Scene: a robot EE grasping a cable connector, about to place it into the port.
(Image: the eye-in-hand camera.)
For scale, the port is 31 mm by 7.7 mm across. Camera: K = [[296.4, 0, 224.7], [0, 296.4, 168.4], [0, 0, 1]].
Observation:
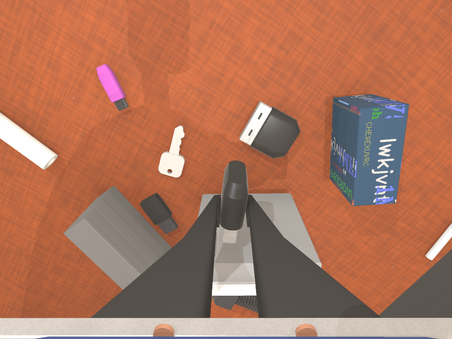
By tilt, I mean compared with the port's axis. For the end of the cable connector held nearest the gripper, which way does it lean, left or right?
right
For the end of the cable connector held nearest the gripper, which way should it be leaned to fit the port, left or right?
left
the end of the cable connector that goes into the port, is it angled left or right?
left
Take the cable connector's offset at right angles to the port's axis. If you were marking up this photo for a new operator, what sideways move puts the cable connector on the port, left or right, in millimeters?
Left, 11 mm
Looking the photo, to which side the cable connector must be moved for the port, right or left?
Left
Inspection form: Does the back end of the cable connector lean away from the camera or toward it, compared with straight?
The back end leans 9° toward the camera.
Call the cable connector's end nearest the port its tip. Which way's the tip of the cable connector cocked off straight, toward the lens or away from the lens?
Away
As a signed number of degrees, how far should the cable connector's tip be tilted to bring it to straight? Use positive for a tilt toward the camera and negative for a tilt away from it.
+9°
